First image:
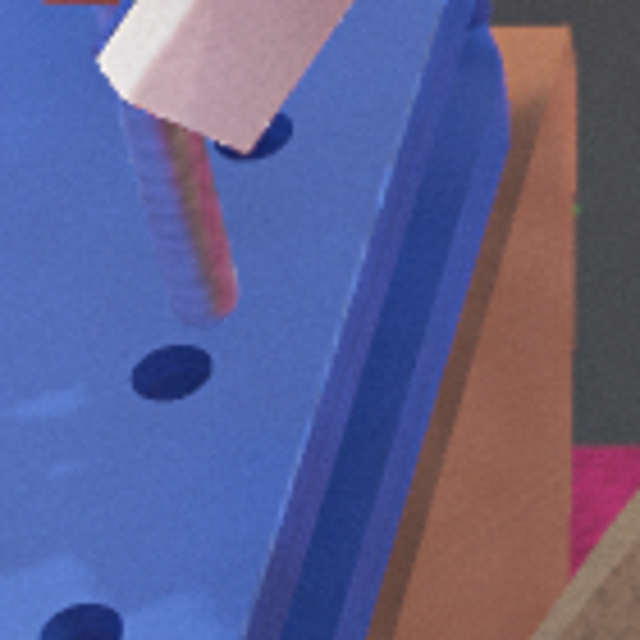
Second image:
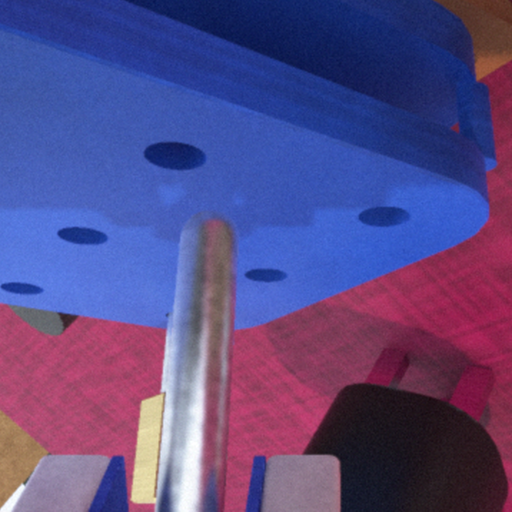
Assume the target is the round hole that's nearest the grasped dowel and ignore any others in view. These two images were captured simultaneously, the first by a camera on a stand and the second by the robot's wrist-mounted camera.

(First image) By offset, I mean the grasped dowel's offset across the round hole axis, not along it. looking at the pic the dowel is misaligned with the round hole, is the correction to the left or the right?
to the left

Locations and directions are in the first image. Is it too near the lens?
Yes

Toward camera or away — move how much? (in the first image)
4.6 mm away from the camera.

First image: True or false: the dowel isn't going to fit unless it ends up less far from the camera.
False
